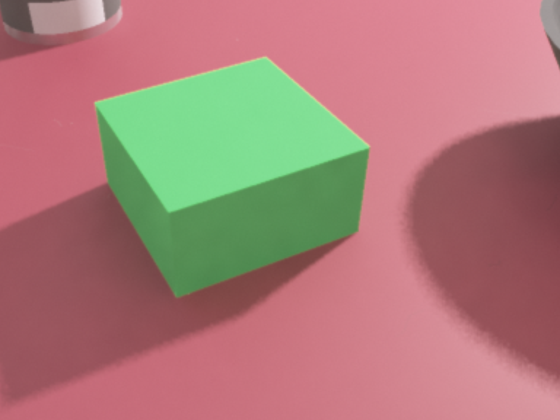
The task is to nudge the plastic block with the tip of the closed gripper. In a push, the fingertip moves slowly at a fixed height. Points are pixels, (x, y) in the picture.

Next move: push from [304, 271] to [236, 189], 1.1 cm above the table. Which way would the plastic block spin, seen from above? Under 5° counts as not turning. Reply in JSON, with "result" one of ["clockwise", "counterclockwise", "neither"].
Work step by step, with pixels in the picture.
In the picture, it goes mostly up.
The center of mass is at [225, 166]. Projected to the push's height, it's at [225, 176].
The push's line passes through the center of mass.
Pushing up, through the center of mass, slides it with almost no turn.
Answer: {"result": "neither"}
